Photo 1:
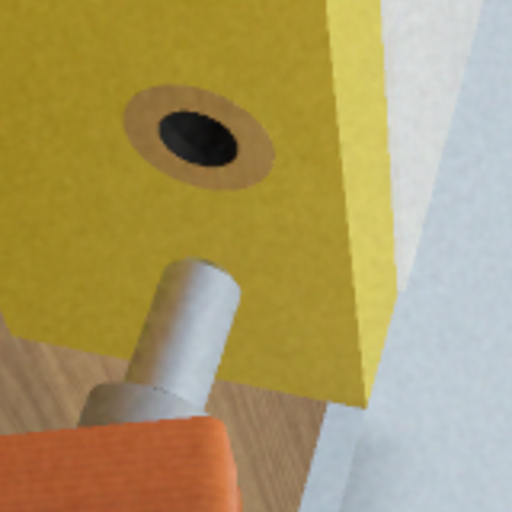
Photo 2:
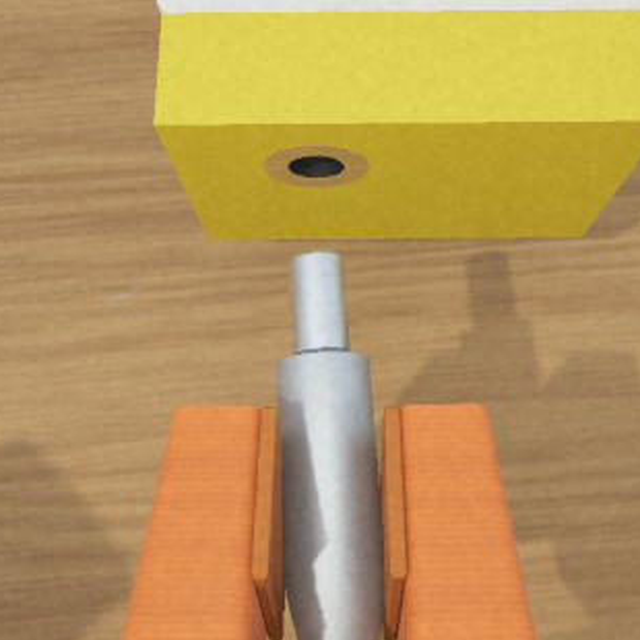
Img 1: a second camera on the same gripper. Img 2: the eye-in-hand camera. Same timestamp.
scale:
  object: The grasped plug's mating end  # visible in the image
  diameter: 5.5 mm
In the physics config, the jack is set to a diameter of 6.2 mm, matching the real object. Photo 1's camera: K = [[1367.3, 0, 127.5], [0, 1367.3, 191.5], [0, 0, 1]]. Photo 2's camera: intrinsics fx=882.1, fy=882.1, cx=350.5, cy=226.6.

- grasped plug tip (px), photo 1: (205, 273)
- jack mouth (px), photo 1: (198, 139)
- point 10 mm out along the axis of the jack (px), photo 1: (154, 247)
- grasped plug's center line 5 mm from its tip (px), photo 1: (183, 336)
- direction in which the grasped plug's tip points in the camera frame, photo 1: [0.32, -0.81, 0.50]
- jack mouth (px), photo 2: (316, 167)
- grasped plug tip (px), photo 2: (315, 253)
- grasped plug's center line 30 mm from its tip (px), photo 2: (335, 571)
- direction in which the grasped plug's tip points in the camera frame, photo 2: [-0.07, -0.94, 0.33]
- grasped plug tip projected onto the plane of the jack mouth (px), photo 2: (316, 151)
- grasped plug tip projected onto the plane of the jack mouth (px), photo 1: (251, 148)
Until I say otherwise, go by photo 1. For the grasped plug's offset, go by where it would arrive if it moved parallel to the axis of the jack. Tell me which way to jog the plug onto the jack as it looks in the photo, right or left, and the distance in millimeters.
Left, 3.9 millimeters
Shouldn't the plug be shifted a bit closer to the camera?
No
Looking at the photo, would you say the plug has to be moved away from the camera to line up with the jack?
Yes
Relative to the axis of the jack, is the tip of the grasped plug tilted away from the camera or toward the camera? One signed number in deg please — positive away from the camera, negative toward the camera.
-3
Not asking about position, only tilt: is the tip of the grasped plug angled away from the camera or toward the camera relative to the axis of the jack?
toward
